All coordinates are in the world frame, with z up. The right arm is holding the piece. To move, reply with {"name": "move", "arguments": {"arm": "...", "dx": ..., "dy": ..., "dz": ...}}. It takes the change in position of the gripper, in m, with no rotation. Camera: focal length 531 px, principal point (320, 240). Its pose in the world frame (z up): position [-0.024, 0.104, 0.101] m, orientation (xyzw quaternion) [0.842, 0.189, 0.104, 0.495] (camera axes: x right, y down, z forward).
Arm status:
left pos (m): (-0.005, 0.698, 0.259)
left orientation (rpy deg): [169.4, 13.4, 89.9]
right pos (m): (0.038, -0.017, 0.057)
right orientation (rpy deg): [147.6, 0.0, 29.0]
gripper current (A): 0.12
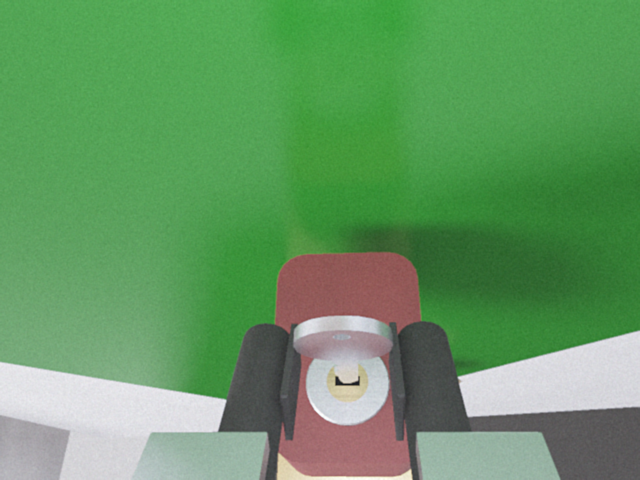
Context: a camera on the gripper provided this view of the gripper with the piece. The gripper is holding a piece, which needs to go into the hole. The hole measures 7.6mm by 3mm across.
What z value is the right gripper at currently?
0.057 m

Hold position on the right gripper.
{"name": "move", "arguments": {"arm": "right", "dx": 0.000, "dy": 0.000, "dz": 0.000}}

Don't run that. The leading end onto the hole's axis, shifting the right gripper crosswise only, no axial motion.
{"name": "move", "arguments": {"arm": "right", "dx": 0.000, "dy": 0.000, "dz": 0.000}}
